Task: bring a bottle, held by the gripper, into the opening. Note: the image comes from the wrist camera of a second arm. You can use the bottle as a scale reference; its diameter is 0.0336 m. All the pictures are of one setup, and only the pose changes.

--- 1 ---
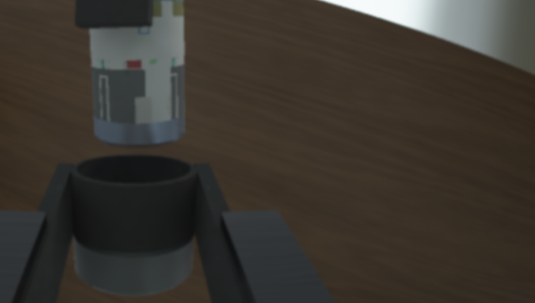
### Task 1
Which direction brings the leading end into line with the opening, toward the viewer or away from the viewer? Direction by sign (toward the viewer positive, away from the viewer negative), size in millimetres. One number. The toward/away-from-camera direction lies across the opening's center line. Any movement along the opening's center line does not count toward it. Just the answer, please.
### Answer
11.7
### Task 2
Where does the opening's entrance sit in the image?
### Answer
(133, 167)

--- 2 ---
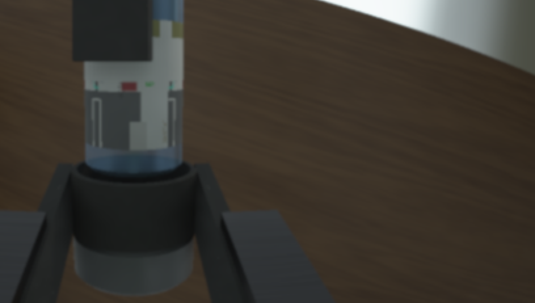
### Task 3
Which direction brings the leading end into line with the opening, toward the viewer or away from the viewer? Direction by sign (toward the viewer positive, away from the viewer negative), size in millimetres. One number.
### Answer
0.0
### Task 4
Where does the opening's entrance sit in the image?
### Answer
(133, 167)

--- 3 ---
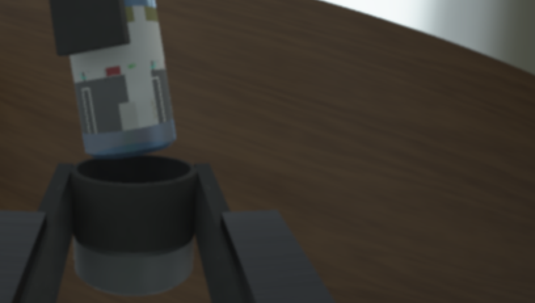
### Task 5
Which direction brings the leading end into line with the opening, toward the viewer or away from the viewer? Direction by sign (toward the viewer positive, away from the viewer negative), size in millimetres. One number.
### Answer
8.0
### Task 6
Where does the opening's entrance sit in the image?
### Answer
(133, 167)

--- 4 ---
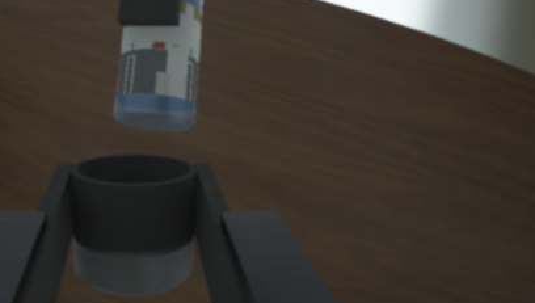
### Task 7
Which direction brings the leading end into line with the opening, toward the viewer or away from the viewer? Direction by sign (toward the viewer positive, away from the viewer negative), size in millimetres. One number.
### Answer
29.0
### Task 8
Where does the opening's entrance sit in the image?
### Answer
(133, 167)

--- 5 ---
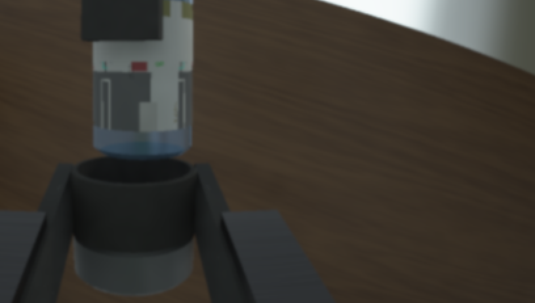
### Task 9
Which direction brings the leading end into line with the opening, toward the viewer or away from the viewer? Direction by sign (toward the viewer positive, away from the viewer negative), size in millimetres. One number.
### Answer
-1.6
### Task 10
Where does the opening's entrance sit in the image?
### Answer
(133, 167)

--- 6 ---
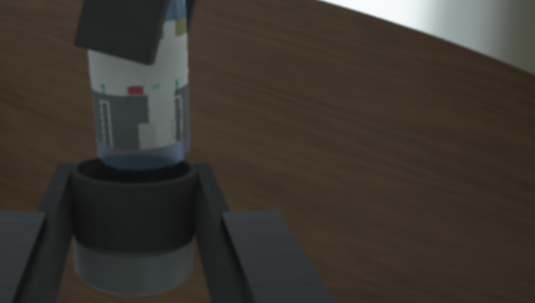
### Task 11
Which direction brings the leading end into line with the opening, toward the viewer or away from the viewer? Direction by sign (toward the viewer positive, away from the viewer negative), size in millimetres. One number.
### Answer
7.0
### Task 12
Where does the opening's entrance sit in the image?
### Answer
(133, 167)

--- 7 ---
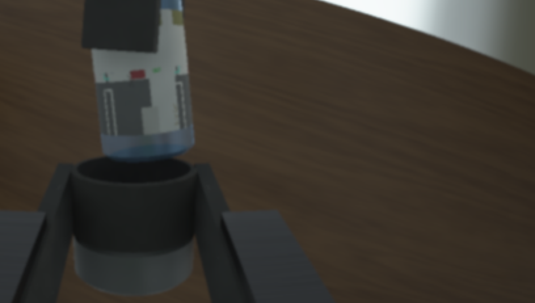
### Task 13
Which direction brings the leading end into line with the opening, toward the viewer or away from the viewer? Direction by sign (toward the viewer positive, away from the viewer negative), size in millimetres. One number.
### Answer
7.3
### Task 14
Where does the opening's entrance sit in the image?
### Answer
(133, 167)

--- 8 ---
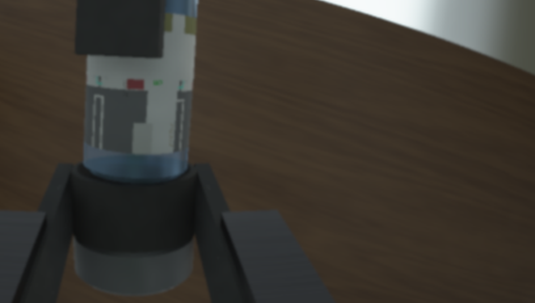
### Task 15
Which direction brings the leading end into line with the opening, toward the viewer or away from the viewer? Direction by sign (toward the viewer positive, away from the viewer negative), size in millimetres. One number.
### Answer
-11.1
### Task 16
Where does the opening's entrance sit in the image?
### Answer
(133, 167)
